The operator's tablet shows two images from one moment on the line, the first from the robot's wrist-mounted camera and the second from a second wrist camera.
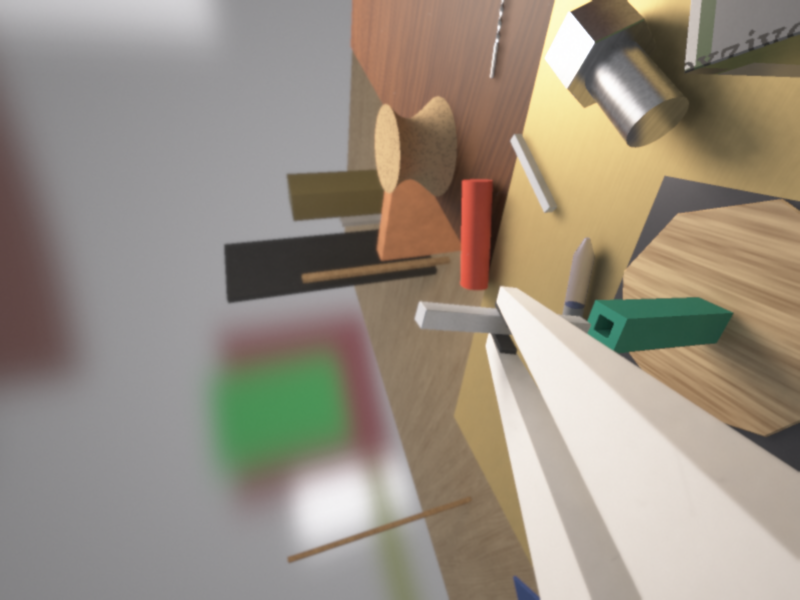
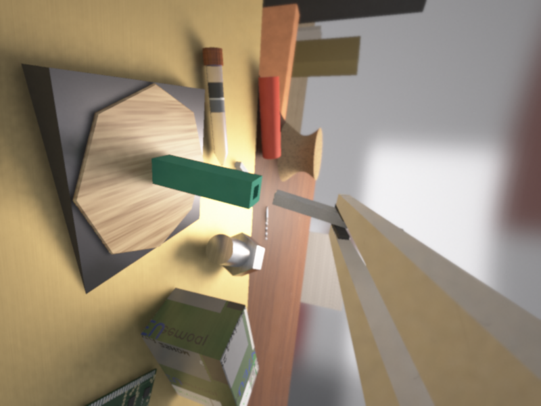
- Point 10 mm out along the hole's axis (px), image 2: (272, 196)
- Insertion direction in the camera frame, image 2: [-0.94, -0.24, 0.25]
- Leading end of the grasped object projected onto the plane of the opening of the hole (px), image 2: (255, 192)
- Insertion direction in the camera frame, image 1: [0.94, -0.02, 0.35]
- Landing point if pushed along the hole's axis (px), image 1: (603, 326)
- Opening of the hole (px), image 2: (255, 192)
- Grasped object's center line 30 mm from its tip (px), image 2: (327, 213)
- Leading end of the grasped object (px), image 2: (274, 196)
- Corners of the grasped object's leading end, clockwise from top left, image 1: (579, 316), (591, 324), (584, 340), (572, 331)
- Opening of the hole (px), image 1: (603, 326)
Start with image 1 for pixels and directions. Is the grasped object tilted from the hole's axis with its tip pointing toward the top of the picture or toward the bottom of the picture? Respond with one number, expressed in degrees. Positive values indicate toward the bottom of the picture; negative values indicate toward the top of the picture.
6
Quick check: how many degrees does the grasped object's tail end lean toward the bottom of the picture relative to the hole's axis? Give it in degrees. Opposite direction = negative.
-6
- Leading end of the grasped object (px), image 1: (582, 328)
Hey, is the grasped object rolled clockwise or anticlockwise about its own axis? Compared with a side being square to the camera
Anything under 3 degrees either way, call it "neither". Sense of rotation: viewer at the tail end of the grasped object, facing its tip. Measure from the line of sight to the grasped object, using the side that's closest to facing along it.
Clockwise
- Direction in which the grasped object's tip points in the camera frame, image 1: [0.94, 0.09, 0.34]
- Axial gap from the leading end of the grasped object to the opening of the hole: 11.4 mm
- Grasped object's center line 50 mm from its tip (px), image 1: (470, 319)
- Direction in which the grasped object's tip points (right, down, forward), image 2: [-0.94, -0.31, 0.16]
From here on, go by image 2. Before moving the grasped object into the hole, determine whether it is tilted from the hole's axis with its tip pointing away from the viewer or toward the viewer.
Toward
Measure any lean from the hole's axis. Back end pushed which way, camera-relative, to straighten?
Toward the camera.
